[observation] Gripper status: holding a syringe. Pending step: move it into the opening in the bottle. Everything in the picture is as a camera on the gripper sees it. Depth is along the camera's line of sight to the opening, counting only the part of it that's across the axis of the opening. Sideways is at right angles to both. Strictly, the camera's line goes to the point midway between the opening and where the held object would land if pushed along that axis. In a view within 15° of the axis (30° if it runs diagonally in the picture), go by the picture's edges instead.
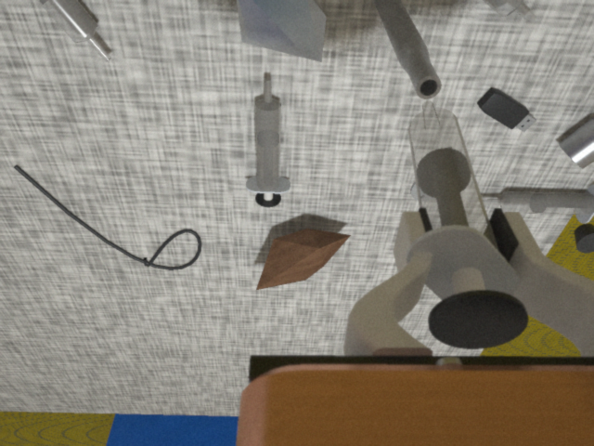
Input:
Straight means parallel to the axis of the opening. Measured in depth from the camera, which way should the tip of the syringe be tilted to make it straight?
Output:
Toward the camera

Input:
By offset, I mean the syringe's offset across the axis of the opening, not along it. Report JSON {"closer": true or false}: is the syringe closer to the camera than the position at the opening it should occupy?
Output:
{"closer": false}

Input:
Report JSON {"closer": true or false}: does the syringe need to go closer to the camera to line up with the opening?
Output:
{"closer": true}

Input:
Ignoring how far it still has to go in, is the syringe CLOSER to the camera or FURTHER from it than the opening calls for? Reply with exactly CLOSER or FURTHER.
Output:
FURTHER

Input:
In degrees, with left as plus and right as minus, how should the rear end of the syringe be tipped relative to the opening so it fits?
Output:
-5.2°

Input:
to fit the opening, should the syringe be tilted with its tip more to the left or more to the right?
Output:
left

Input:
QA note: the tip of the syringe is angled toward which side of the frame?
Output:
Right

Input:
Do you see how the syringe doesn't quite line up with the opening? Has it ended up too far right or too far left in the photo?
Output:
It's ended up too far left.

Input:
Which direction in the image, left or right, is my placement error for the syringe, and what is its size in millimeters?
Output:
Left, 3 mm
